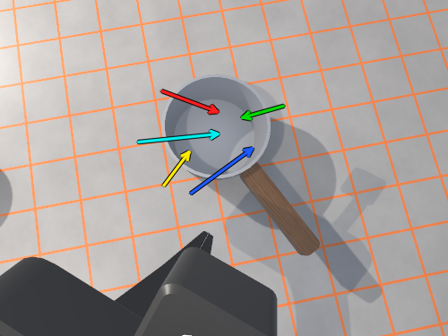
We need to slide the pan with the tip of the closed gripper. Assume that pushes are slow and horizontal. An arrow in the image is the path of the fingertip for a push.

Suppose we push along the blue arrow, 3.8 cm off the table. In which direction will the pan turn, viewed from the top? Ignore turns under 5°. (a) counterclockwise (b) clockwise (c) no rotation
a
